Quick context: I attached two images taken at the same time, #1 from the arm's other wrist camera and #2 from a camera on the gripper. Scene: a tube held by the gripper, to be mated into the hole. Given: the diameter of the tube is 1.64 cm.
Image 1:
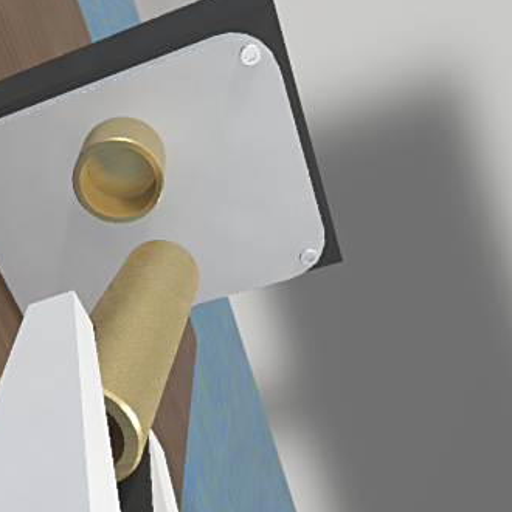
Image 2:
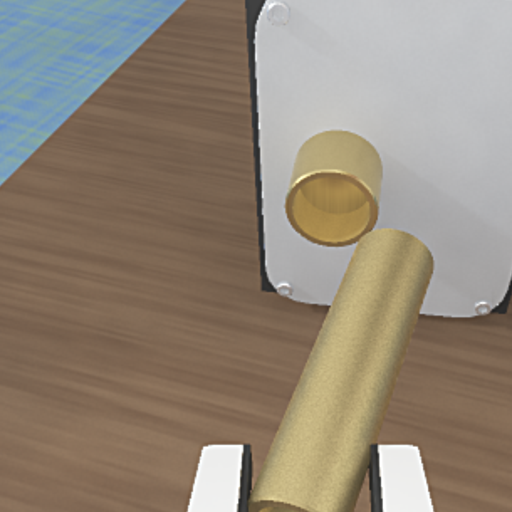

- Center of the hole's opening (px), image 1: (117, 182)
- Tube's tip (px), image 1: (160, 276)
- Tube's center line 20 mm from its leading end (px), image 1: (142, 313)
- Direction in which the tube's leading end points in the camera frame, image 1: [0.26, -0.35, 0.90]
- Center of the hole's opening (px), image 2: (331, 211)
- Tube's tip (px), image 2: (394, 260)
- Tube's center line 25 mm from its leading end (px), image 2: (359, 352)
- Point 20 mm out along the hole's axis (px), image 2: (321, 268)
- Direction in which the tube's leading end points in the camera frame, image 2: [0.32, -0.77, 0.55]
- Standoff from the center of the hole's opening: 0.022 m
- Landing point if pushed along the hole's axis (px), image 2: (399, 194)
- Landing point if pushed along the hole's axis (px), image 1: (163, 229)

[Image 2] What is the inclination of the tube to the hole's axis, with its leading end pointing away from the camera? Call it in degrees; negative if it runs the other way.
-5

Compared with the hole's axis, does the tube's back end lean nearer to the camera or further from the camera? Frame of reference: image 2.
Further

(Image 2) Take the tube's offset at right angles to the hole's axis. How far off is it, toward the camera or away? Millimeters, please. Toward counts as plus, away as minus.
+7 mm

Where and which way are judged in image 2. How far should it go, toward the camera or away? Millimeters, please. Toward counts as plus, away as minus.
-7 mm

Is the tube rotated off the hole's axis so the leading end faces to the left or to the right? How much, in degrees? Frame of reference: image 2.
11° right

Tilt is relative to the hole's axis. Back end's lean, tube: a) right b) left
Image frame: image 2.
b

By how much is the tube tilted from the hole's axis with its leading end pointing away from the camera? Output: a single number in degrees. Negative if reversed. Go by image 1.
8

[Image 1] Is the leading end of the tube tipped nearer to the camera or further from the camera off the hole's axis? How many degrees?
8° further

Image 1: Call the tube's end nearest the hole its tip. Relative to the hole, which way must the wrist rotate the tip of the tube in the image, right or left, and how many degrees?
Left, 9 degrees

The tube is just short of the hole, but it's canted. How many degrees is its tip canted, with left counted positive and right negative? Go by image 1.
-9°
